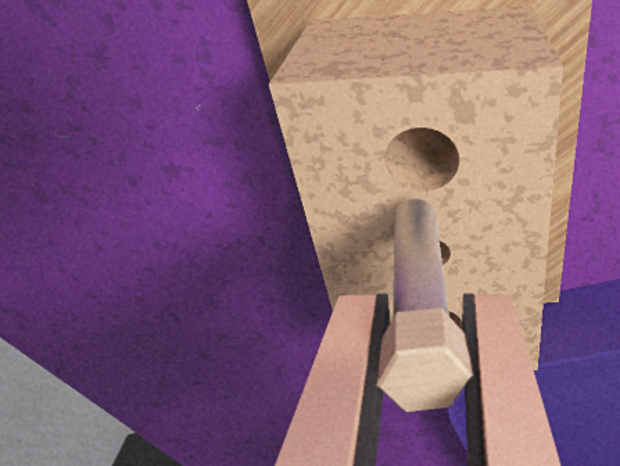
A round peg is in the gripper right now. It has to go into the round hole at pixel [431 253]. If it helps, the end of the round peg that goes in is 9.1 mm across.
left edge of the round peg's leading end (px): (394, 216)
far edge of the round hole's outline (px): (430, 267)
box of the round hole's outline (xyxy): [412, 239, 450, 267]
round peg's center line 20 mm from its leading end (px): (418, 268)
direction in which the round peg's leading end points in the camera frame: [-0.07, -0.46, 0.89]
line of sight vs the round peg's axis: 28°
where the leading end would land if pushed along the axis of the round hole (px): (415, 207)
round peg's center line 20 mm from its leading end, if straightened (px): (411, 282)
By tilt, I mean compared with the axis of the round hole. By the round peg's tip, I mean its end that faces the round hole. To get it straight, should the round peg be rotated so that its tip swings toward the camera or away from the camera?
Toward the camera
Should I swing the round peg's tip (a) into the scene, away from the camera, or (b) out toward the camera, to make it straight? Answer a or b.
b
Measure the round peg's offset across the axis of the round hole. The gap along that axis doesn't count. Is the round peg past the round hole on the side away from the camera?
No
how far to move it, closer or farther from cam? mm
farther, 14 mm
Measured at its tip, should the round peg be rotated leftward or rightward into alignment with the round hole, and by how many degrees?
Rightward, 4°
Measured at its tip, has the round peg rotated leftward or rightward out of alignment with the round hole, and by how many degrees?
Leftward, 4°
